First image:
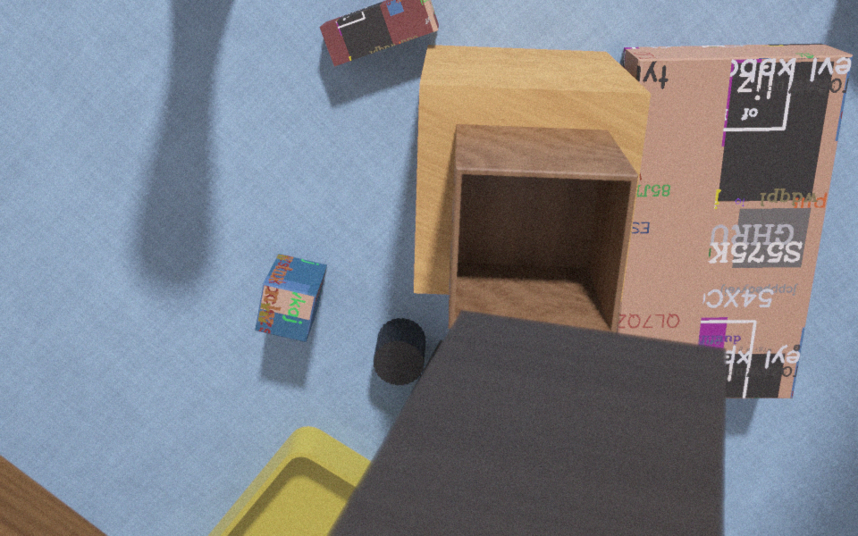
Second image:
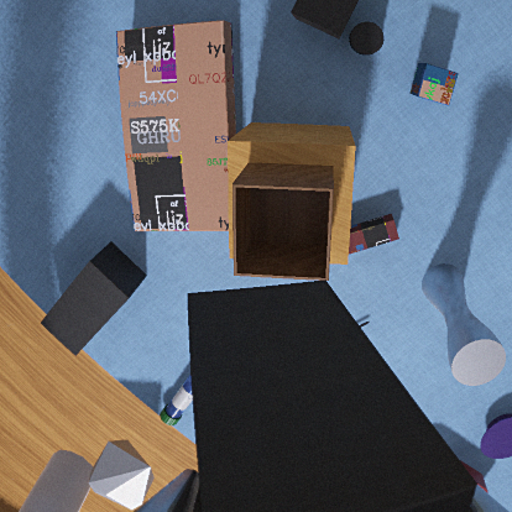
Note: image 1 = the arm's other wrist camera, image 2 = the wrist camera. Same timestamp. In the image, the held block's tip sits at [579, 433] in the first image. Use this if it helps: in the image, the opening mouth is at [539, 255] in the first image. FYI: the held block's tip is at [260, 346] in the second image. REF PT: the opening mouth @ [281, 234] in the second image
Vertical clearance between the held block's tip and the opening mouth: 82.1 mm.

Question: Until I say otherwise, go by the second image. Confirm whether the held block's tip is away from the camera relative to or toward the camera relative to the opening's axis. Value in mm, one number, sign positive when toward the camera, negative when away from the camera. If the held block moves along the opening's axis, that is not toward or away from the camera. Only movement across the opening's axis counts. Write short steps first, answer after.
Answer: The second image: tip at [260, 346], opening at [281, 234]
The first image: tip at [579, 433], opening at [539, 255]
Let g be the gap along the axis, d the offset away from the second image's camera, and s the offset to the right in the second image
s ≈ 2.4 mm
In the second image it looks 32.9 mm out along the axis: 0.36 g + 0.93 d - 0.01 s = 32.9
In the first image it looks 28.5 mm out along the axis: 0.39 g - 0.8 d - 0.45 s = 28.5
Solving: g = 82.8 mm, d = 3.4 mm
=> -3.4
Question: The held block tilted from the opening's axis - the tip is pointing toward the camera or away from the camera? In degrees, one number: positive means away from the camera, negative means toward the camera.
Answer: +7
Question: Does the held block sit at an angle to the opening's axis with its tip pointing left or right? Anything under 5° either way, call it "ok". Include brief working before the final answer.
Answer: Tip at [260, 346]
50 mm back along its center line: [300, 466]
If it were straight, that would be at [231, 477]
The difference has a component of 64.7 px right
At about 4.94 px/mm, that's 64.7 / 4.94 = 13.1 mm
Its rear end leans asin(13.1 / 50) = 15° that way, so its tip points left
=> left
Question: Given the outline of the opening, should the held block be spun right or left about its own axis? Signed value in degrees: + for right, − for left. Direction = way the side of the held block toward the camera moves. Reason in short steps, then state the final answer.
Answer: Across its tip, its midline runs from [194, 353] to [324, 338]
Matched to the opening, that would run from [194, 351] to [324, 340]
So it's rolled about 2° left
=> +2
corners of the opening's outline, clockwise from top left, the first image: [461, 174], [631, 180], [611, 331], [454, 324]
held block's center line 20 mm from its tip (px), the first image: [556, 520]
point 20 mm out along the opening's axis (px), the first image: [547, 289]
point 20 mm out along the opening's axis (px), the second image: [276, 251]
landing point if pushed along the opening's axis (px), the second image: [284, 242]
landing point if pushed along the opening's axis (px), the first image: [534, 240]
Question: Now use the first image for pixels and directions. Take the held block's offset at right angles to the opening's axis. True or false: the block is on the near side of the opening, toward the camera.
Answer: True
